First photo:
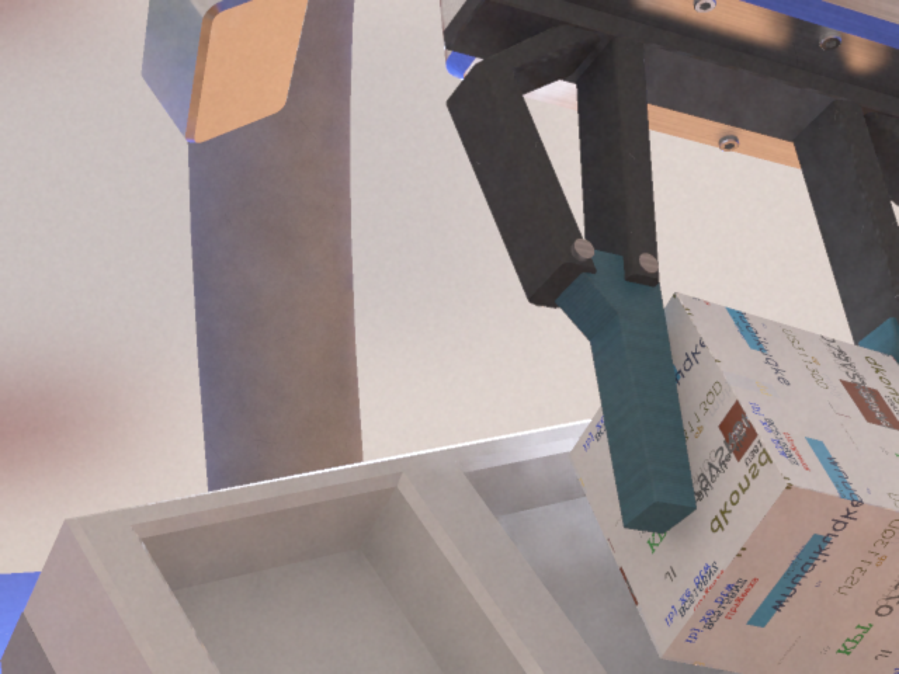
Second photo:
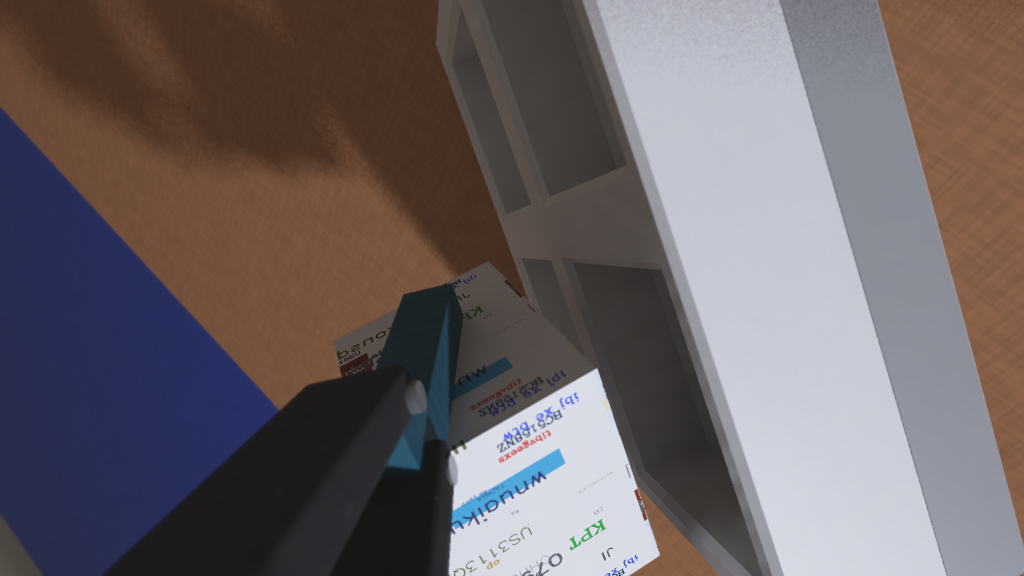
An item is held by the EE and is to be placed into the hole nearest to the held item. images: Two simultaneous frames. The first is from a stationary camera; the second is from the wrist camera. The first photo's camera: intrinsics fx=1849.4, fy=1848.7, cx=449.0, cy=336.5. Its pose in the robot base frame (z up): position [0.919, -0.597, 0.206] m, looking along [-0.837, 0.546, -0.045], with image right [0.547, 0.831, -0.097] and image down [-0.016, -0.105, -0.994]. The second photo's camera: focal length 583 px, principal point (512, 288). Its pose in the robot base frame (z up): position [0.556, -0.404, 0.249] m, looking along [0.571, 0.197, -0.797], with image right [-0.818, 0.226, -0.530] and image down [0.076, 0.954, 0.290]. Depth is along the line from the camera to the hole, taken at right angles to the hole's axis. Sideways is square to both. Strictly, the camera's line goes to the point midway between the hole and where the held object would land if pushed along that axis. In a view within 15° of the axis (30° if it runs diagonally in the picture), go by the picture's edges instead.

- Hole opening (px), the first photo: (648, 550)
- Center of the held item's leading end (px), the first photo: (726, 576)
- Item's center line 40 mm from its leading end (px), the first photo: (831, 433)
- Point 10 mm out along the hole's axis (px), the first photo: (671, 520)
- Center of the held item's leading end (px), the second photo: (568, 397)
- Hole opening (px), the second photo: (646, 400)
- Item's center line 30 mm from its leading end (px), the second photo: (461, 458)
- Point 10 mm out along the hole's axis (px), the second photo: (605, 417)
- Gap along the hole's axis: 13.4 mm
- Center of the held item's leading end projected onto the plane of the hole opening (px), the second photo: (617, 377)
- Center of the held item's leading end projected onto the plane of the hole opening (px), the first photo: (694, 616)
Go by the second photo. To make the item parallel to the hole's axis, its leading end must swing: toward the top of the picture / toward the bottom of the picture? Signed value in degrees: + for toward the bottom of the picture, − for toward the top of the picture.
7.5
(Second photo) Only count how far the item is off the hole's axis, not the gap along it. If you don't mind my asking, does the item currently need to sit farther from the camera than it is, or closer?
closer
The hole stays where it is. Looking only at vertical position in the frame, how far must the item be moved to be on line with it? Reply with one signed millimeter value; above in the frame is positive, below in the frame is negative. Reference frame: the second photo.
-7.4 mm
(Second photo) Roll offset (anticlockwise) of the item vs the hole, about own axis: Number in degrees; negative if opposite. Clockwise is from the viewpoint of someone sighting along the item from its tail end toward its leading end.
-22.6
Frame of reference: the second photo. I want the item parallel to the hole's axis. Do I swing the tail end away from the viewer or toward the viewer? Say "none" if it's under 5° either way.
none
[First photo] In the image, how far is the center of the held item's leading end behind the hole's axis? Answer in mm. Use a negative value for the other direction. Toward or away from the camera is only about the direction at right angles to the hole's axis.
-8.5
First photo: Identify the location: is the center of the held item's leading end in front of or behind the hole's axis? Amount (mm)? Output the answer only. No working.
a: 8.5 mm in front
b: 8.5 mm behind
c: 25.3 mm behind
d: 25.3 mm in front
a
